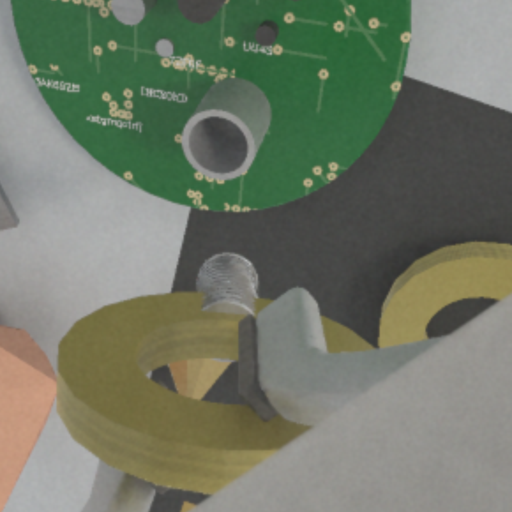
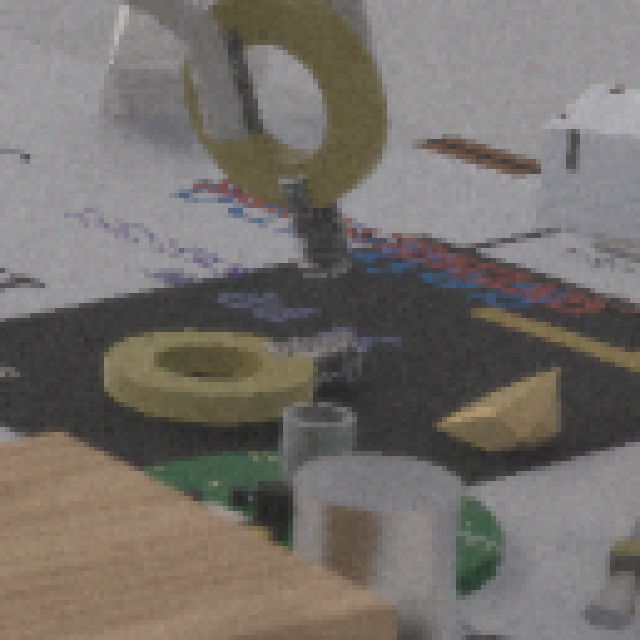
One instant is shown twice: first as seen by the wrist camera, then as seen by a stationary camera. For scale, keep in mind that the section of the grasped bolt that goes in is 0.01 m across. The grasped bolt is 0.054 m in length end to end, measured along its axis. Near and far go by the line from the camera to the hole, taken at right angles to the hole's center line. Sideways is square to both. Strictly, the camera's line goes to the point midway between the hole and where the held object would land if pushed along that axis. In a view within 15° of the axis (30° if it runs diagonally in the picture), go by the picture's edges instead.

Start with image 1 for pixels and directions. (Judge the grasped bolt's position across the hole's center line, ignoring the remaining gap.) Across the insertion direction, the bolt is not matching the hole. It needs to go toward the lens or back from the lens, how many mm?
Toward the lens, 8 mm.
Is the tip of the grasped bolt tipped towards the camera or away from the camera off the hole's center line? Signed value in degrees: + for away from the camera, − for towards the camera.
+16.4
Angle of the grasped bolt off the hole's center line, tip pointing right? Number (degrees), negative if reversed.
-6.7
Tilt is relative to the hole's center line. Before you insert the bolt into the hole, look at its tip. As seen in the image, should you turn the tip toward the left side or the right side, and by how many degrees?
The right side, 6.7 degrees
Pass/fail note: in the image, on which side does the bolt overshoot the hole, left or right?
Right
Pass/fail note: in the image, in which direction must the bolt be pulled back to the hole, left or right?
Left
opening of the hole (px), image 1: (218, 145)
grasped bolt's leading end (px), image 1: (227, 280)
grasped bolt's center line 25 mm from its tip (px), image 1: (225, 350)
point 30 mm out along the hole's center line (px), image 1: (169, 233)
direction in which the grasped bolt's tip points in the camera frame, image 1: [-0.03, -0.45, 0.89]
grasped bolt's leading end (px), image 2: (327, 268)
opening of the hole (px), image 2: (319, 414)
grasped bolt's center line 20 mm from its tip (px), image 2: (301, 166)
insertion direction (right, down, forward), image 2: [-0.05, 0.94, 0.32]
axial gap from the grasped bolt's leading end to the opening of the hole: 24 mm
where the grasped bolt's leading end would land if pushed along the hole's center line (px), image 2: (319, 391)
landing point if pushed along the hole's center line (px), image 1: (257, 208)
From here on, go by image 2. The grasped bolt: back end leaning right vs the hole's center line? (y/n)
no
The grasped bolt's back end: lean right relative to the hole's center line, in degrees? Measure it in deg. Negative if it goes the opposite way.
-17.2
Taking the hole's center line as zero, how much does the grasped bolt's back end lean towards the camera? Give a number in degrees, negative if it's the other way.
+4.2
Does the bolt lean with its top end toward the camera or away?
toward
